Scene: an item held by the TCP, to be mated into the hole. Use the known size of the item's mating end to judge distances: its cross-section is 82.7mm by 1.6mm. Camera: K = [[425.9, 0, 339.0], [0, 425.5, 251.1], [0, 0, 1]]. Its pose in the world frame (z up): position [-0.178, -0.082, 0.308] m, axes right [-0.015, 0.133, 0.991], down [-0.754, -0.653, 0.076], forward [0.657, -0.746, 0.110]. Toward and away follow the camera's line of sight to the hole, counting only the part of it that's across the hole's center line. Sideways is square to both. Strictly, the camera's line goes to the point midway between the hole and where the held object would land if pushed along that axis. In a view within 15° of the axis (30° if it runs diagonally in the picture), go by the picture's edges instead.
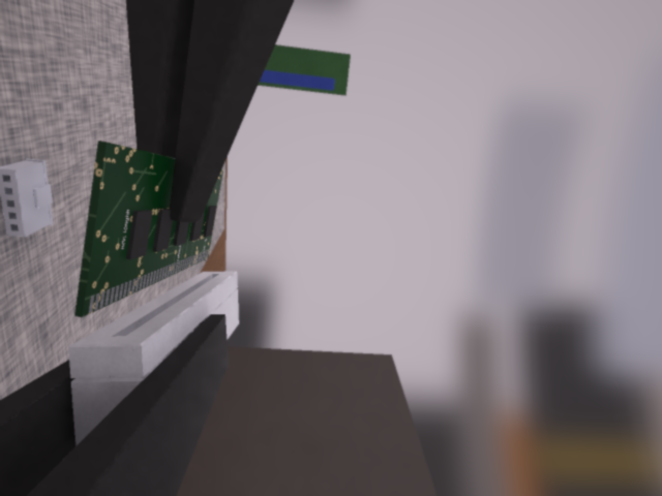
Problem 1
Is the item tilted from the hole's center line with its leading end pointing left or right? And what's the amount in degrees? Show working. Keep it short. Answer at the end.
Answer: Leading end at (163, 278)
10 mm back along its center line: (168, 245)
If it were straight, that would be at (161, 244)
The difference has a component of 7.0 px right
At about 3.69 px/mm, that's 7.0 / 3.69 = 1.9 mm
Its tail end leans asin(1.9 / 10) = 11° that way, so its leading end points left
Answer: 11 degrees left

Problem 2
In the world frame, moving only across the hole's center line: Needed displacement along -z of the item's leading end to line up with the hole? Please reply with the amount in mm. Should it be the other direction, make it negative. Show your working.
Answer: Move right ≈ 5.3 mm, along [0.26, -0.12, 0.96]
Move to the far side ≈ 7.3 mm, along [0.69, -0.67, -0.27]
z: 5.3 × 0.96 + 7.3 × -0.27 = 3.1 mm
Answer: -3.1

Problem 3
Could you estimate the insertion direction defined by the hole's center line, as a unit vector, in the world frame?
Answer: [-0.68, -0.73, 0.09]

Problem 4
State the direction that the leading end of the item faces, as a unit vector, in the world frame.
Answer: [-0.65, -0.75, -0.12]

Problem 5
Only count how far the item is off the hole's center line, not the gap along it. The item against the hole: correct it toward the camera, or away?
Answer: away

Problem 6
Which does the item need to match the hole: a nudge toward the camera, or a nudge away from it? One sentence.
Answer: It needs a nudge away from the camera.

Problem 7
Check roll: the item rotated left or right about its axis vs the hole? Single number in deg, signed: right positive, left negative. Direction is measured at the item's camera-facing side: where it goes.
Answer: -2

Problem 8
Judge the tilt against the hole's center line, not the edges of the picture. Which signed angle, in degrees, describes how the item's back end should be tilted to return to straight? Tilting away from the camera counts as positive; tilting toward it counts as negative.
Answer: +5°

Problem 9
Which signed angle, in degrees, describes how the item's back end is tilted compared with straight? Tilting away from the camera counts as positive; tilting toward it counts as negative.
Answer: -5°

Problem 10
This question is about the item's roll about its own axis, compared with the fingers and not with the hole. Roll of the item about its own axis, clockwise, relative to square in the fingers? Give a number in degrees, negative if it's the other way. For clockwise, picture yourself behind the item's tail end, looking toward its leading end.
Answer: -26

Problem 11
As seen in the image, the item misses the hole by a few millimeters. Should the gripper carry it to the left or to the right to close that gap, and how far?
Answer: To the right, 5.3 mm

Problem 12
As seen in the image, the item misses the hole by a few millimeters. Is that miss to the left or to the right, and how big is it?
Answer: To the left, 5.3 mm
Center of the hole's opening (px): (182, 295)
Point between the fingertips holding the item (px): (170, 217)
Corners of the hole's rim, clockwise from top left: (112, 335), (212, 273), (219, 273), (127, 335)
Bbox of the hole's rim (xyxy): [112, 273, 219, 335]
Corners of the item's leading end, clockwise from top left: (79, 314), (202, 258), (206, 259), (87, 315)
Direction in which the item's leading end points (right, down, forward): [-0.21, 0.97, 0.12]
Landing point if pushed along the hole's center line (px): (164, 301)
